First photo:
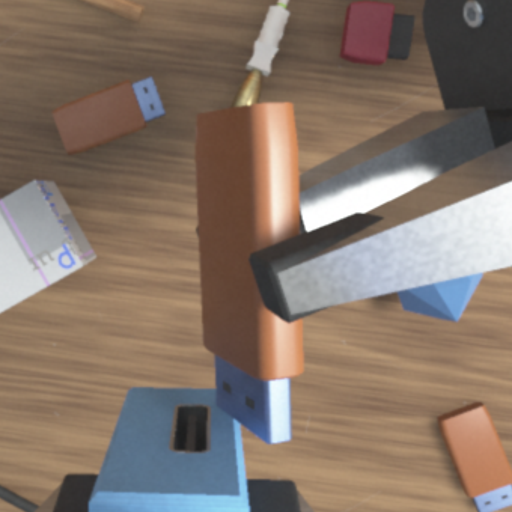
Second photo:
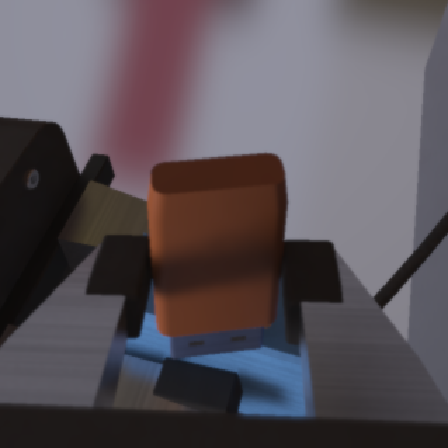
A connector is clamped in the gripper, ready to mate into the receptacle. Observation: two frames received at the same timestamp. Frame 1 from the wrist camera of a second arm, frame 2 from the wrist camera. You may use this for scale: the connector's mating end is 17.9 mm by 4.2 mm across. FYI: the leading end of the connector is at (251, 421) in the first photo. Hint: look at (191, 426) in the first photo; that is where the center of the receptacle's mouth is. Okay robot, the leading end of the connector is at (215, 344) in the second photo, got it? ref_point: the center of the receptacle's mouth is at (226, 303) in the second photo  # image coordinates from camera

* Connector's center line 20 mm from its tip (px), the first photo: (247, 293)
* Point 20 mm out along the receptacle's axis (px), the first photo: (191, 298)
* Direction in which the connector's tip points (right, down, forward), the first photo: [0.05, 0.99, 0.12]
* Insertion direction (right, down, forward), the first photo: [0.01, 0.99, 0.12]
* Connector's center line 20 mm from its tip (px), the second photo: (216, 280)
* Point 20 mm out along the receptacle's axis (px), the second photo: (227, 244)
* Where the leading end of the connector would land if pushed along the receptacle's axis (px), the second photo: (215, 346)
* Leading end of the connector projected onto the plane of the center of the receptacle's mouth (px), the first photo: (251, 427)
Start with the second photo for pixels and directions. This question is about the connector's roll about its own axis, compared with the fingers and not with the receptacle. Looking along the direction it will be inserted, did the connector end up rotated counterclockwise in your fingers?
Yes
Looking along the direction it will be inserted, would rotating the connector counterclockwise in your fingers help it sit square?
No
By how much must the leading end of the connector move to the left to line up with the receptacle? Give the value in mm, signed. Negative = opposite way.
-2.1
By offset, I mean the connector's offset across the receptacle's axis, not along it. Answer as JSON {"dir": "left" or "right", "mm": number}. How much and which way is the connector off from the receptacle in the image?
{"dir": "left", "mm": 2.1}
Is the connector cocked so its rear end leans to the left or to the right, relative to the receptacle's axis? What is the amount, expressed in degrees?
1 degree right
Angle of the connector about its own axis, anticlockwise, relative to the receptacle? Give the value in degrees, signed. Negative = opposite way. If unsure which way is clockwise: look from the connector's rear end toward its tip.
+24
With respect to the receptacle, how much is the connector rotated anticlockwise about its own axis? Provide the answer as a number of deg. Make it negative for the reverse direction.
+24
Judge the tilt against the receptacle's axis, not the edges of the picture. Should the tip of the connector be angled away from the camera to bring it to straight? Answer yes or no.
yes
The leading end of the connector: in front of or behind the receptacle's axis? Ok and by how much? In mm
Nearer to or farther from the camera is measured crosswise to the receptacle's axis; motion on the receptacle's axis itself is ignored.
8.9 mm in front
